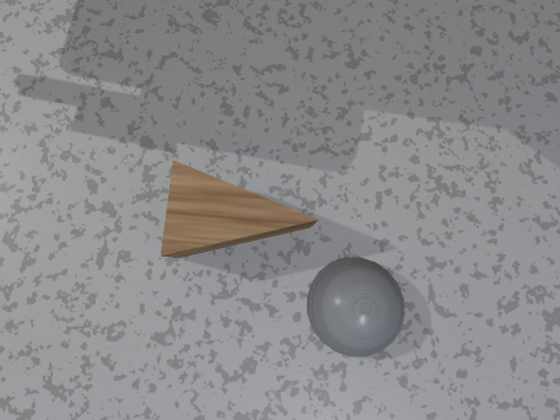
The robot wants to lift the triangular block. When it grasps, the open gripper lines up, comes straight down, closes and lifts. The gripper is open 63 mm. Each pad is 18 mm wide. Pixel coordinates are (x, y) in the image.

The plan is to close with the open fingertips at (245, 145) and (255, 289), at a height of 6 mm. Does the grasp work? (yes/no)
yes
